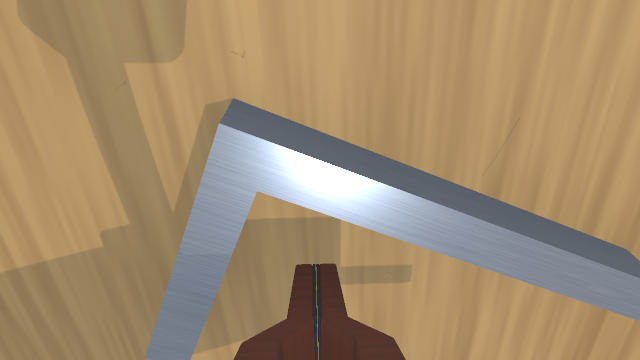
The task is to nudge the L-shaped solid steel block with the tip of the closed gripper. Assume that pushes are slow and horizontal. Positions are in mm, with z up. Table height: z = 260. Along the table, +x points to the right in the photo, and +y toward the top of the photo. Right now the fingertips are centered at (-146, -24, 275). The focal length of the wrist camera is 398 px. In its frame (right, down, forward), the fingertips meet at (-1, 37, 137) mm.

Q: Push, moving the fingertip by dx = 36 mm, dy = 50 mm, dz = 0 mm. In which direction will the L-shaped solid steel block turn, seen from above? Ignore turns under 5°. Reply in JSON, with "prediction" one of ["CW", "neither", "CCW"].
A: {"prediction": "neither"}
